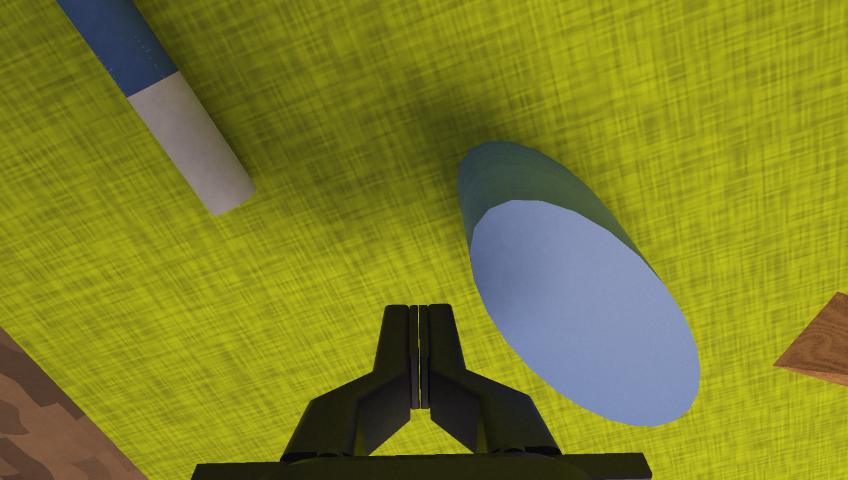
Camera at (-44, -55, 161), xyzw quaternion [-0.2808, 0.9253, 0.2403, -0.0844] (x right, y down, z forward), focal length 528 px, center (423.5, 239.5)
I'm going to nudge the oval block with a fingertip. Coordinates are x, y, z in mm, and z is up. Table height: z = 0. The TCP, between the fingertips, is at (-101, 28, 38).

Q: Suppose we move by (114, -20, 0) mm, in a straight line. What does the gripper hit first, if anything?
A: Nothing

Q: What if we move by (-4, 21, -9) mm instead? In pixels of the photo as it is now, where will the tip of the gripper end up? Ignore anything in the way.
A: (392, 361)

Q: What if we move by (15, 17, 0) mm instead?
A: (345, 346)
